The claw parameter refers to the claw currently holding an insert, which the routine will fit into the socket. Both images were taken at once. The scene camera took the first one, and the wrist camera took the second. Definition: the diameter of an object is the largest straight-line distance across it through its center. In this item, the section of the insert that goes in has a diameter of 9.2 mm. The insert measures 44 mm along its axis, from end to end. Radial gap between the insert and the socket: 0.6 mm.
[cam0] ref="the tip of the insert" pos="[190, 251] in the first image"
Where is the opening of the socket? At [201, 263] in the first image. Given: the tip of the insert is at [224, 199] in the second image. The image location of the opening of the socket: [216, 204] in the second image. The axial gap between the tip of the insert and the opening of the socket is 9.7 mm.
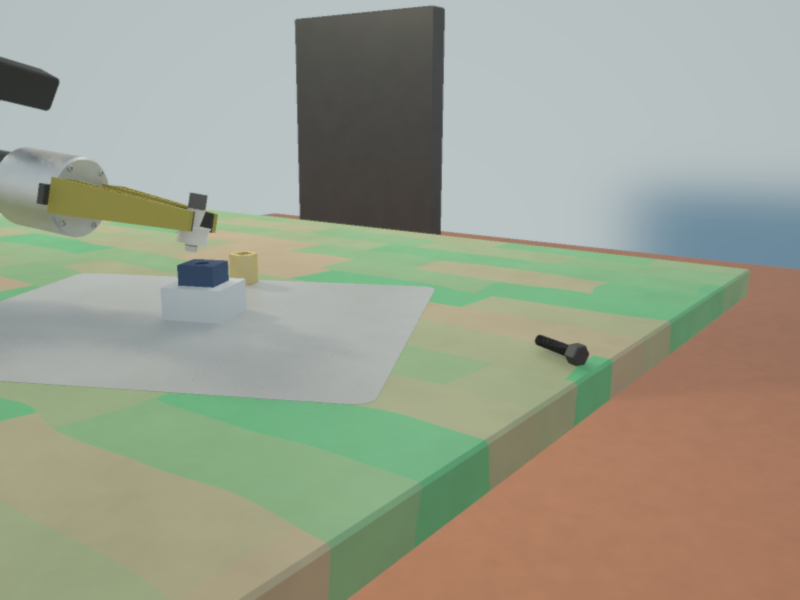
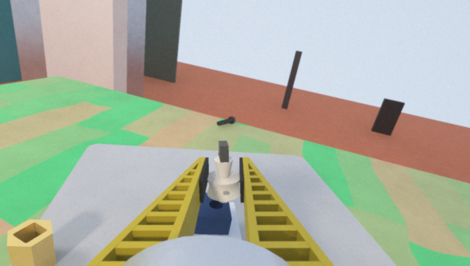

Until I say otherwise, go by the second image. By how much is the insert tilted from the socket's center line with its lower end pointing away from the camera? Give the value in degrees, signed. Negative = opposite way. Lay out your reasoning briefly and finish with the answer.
If it were straight, the insert would be seen about 53° from end-on
It's seen about 59° from end-on
Its tail end leans 59 - 53 = 6° further from the camera, so its lower end points nearer to the camera
Answer: -6

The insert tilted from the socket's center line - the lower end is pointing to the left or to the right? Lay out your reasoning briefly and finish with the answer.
Lower end at [224, 199]
30 mm back along its center line: [223, 161]
If it were straight, that would be at [230, 164]
The difference has a component of 7.6 px to the left
At about 1.43 px/mm, that's 7.6 / 1.43 = 5.3 mm
Its tail end leans asin(5.3 / 30) = 10° that way, so its lower end points to the right
Answer: Right

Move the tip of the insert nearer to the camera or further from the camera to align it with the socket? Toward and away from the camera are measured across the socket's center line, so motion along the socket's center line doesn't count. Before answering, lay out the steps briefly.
The second image: lower end at [224, 199], socket at [216, 204]
The first image: lower end at [190, 251], socket at [201, 263]
Let g be the gap along the axis, d the offset away from the second image's camera, and s the offset to the right in the second image
s ≈ 5.3 mm
In the second image it looks 4.1 mm out along the axis: 0.78 g + 0.62 d - 0.01 s = 4.1
In the first image it looks 9.4 mm out along the axis: 0.98 g - 0.11 d - 0.14 s = 9.4
Solving: g = 9.7 mm, d = -5.5 mm
Answer: Further
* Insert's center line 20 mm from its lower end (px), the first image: [194, 225]
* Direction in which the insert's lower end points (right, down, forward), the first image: [-0.17, 0.98, 0.12]
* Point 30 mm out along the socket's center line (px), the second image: [222, 171]
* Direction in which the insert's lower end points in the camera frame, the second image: [0.00, 0.96, 0.28]
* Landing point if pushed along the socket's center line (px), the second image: [222, 210]
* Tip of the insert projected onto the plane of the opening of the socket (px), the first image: [191, 263]

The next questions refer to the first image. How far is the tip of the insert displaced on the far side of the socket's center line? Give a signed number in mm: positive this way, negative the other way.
-0.6
